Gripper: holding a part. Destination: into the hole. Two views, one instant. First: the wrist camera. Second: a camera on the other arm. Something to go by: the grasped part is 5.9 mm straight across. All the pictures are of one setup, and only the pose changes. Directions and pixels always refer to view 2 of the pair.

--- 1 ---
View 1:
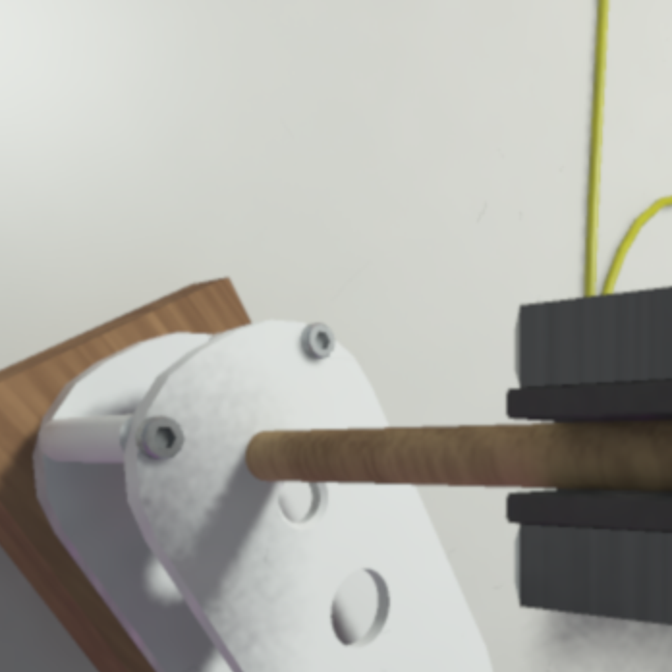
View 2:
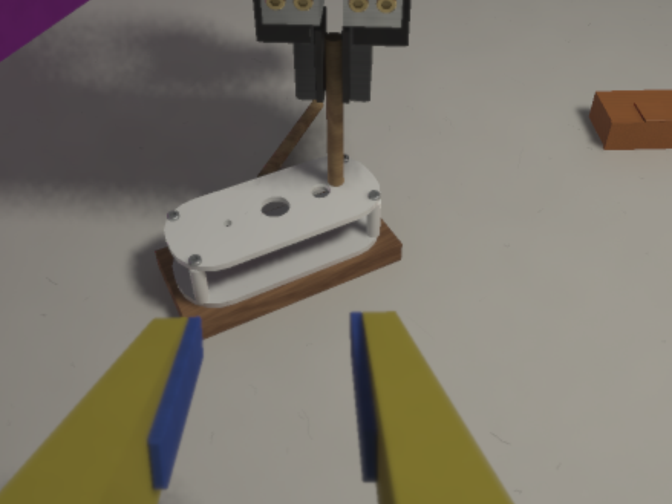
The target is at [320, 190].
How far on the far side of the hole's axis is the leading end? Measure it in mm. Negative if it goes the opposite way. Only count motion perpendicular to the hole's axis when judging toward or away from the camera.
4.8
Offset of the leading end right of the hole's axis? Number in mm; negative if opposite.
5.8
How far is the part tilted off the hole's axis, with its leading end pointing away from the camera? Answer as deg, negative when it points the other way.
0
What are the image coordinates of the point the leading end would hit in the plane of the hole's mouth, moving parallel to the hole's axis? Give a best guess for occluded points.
[335, 181]

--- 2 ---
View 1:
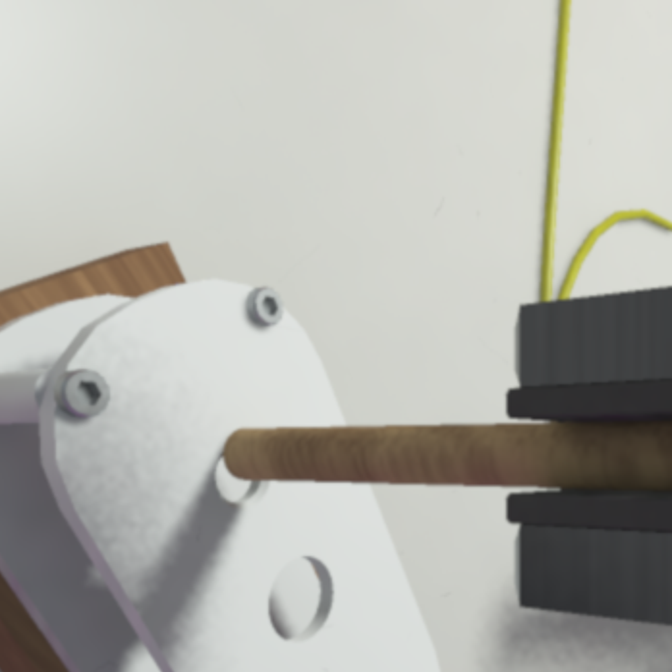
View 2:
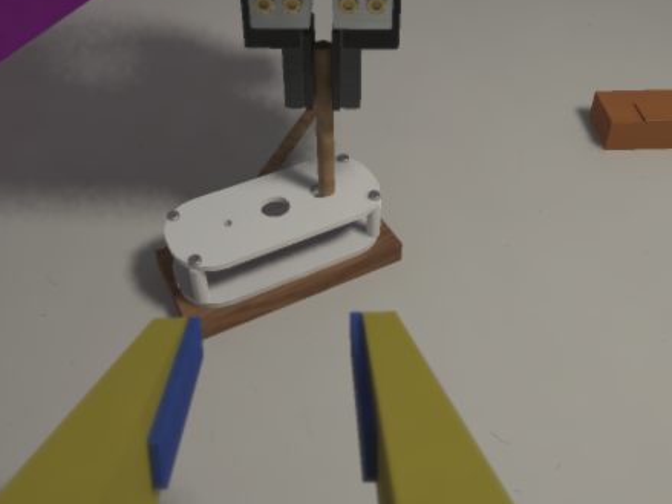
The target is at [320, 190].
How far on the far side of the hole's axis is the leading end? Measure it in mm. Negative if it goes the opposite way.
-0.2
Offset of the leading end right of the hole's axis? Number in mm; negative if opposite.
2.4
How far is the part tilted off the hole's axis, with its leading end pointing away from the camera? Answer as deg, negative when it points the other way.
0
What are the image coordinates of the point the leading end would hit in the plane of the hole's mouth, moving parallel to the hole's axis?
[326, 191]

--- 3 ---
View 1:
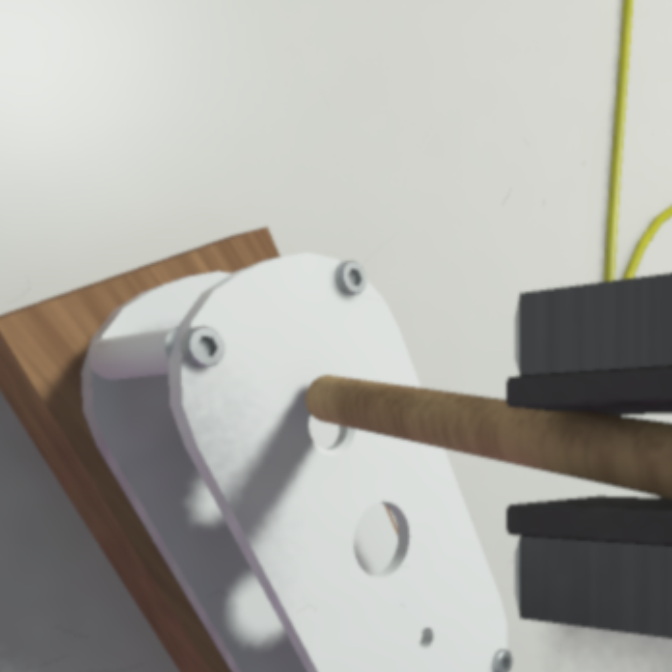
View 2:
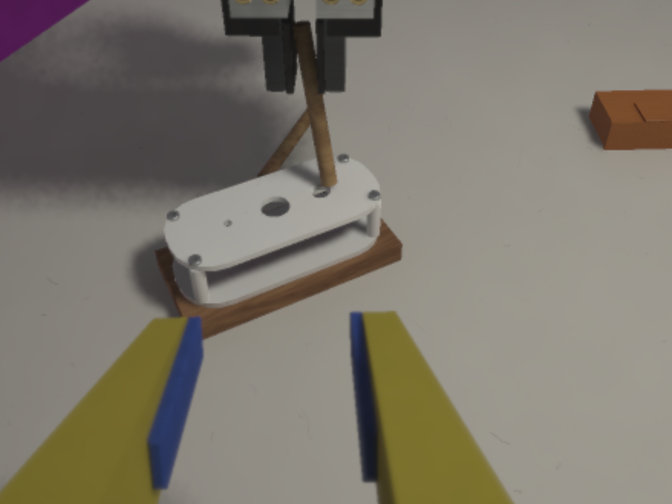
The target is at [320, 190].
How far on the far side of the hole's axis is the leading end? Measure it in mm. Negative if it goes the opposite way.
2.2
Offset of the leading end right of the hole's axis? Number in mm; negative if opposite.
3.4
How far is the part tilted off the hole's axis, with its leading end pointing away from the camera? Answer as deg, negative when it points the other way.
-11
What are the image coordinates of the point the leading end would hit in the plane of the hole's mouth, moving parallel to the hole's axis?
[329, 186]

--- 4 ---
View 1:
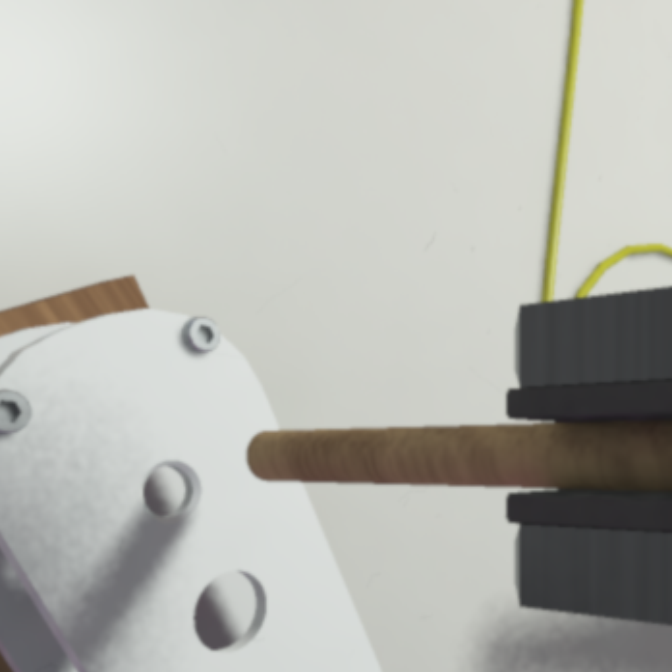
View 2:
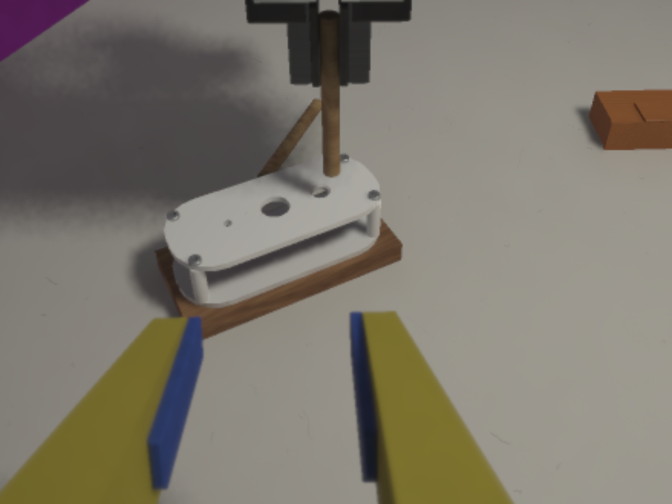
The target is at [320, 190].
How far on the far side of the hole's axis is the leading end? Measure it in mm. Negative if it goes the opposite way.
-4.1
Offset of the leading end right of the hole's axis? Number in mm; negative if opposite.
4.2
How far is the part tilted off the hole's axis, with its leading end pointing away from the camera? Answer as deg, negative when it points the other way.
0
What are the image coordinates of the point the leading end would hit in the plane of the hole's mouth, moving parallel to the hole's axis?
[332, 198]

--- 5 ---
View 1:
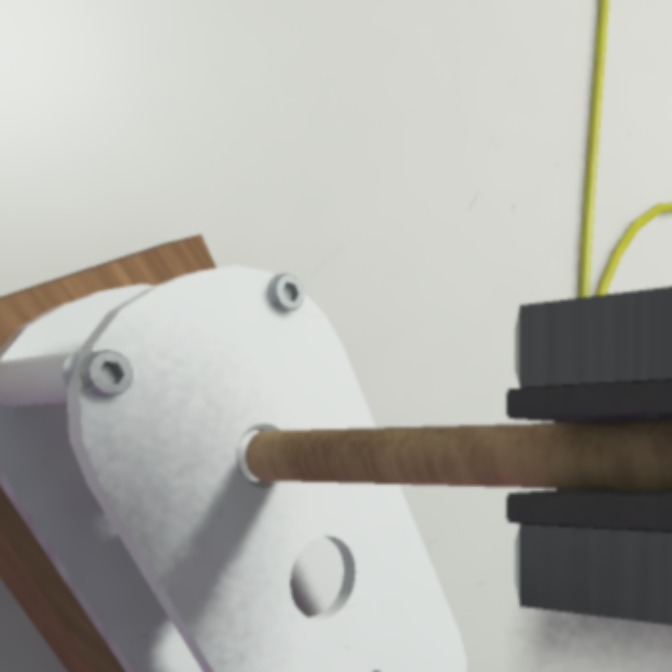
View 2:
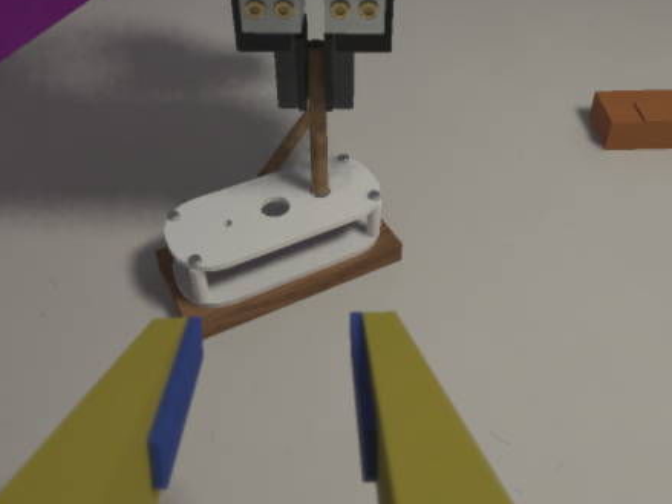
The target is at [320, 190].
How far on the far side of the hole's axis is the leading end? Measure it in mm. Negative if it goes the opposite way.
0.0
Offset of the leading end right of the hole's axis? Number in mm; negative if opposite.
0.0
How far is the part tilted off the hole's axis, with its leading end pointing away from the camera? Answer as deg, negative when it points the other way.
0
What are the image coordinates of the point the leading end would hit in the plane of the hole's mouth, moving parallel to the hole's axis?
[320, 190]
